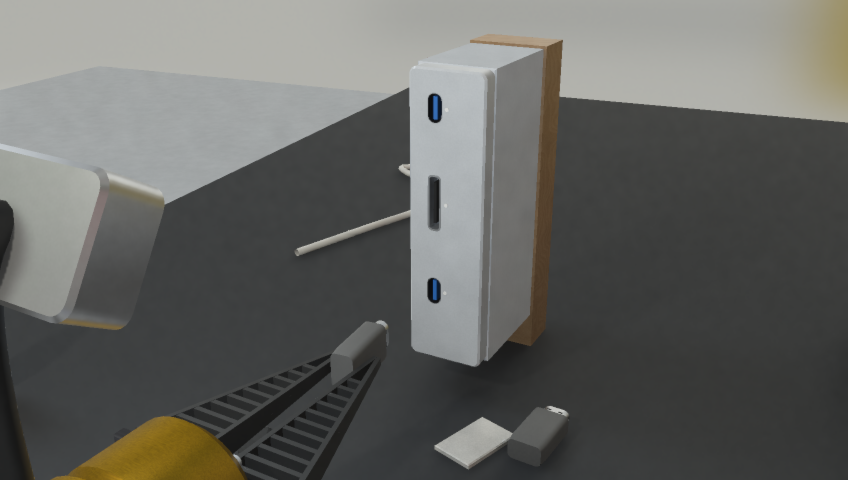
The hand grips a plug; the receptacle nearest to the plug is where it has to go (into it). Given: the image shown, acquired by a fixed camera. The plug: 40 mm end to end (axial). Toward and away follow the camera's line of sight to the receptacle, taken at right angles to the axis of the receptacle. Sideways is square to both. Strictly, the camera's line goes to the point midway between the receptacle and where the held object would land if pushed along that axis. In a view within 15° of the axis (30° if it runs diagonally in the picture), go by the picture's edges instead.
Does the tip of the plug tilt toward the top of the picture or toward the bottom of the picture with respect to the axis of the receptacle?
Up

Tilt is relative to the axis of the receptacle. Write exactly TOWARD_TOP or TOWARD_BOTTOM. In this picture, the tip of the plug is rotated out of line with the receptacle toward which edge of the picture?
TOWARD_TOP

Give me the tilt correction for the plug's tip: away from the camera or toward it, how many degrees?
Toward the camera, 3°
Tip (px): [382, 333]
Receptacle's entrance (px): [434, 290]
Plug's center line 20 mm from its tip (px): [363, 352]
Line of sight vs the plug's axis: 38°
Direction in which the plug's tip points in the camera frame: [0.40, -0.35, 0.85]
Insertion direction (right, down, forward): [0.46, -0.34, 0.82]
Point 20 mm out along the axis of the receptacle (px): [416, 305]
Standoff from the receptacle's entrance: 55.1 mm
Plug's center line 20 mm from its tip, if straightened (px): [360, 351]
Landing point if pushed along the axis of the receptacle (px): [433, 290]
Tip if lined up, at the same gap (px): [382, 333]
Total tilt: 4°
